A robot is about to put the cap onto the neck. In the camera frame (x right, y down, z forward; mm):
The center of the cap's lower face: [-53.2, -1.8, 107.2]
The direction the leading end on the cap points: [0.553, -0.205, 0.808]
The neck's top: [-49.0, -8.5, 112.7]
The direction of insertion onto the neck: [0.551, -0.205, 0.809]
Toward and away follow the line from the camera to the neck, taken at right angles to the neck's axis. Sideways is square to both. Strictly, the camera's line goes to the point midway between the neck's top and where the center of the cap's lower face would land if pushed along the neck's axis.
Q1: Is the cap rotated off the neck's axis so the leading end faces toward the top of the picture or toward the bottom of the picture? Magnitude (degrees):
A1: 0 degrees
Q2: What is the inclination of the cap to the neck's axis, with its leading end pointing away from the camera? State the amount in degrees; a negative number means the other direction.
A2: 0
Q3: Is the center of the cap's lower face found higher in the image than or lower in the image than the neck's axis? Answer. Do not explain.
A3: Lower
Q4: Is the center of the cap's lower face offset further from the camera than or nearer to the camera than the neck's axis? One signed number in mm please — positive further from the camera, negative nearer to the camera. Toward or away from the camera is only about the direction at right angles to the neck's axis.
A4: 0.8
